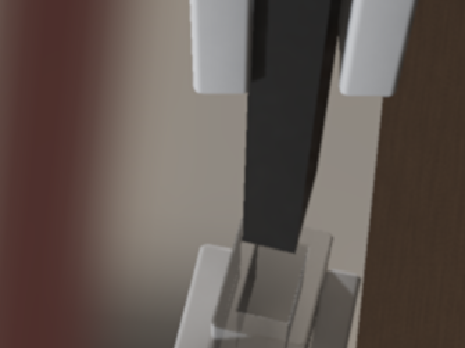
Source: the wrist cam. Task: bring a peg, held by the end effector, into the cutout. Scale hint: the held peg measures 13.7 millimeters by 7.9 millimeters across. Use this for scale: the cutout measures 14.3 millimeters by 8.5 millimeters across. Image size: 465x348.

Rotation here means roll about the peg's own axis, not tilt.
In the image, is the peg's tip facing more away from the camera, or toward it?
Away
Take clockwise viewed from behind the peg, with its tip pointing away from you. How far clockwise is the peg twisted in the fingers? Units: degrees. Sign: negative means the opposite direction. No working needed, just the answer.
14
